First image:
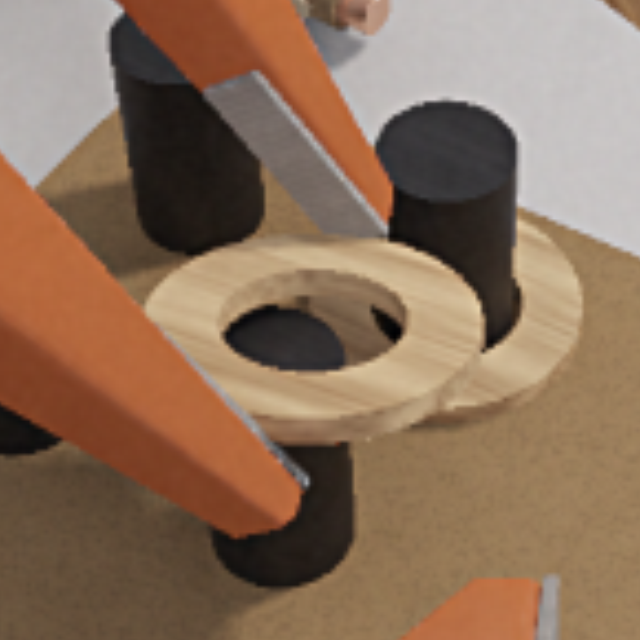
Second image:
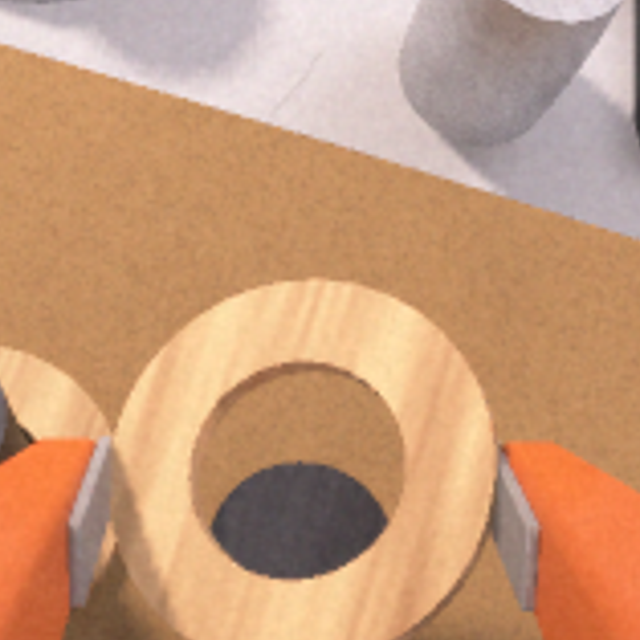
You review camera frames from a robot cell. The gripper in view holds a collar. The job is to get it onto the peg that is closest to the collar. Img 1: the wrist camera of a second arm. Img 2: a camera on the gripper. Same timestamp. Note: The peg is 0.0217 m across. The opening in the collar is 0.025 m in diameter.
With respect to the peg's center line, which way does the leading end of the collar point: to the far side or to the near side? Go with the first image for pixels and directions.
Near side
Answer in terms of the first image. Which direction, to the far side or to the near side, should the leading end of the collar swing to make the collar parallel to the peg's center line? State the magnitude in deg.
16° to the far side
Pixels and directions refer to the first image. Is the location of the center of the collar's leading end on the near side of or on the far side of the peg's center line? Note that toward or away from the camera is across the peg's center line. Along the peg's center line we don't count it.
Near side
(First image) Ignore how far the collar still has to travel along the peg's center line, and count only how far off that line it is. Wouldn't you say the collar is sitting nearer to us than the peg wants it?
Yes
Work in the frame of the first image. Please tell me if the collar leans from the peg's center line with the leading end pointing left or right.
Left
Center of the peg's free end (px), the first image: [265, 365]
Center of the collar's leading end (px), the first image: [314, 345]
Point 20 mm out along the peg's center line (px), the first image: [254, 265]
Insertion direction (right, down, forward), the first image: [-0.06, 0.64, 0.77]
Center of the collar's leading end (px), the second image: [305, 477]
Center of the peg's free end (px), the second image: [300, 551]
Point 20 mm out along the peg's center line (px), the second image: [305, 507]
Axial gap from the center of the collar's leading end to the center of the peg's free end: 6.4 mm
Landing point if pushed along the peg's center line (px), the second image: [303, 492]
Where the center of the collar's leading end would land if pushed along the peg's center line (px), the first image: [316, 375]
